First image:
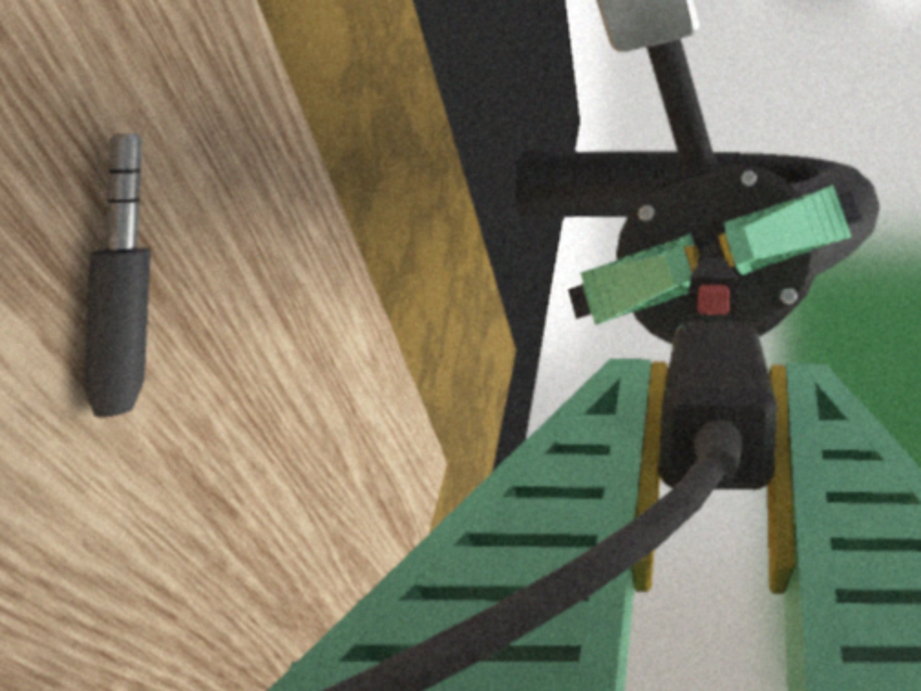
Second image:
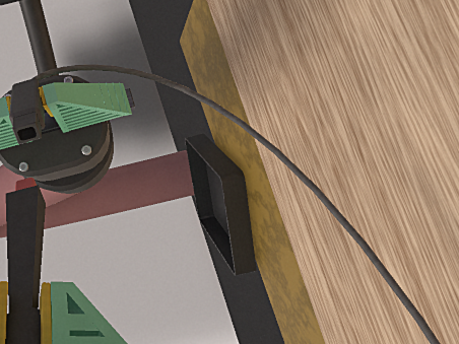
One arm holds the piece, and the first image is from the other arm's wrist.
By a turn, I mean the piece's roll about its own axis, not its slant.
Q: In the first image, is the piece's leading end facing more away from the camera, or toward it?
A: toward
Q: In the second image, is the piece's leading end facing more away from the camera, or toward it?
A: away
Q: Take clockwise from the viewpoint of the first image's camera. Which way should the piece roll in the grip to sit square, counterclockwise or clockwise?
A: counterclockwise
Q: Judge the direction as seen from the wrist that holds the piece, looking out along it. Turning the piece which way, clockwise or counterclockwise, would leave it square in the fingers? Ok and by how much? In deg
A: 21° clockwise
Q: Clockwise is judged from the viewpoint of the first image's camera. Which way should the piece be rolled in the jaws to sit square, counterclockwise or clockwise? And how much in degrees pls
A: 21° counterclockwise
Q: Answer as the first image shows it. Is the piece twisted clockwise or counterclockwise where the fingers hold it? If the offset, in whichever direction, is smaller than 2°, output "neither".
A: clockwise
